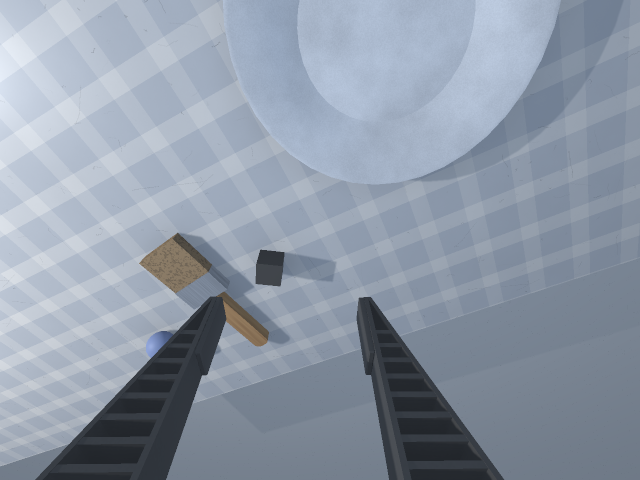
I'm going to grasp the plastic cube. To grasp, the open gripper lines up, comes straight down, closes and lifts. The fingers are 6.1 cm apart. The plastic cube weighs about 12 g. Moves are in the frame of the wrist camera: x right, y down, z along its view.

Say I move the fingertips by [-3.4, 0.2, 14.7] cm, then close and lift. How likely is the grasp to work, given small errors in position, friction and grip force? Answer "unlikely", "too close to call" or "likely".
likely

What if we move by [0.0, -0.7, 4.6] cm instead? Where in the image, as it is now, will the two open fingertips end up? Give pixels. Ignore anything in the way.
[248, 280] and [348, 280]

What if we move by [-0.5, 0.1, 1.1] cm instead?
[221, 305] and [344, 305]
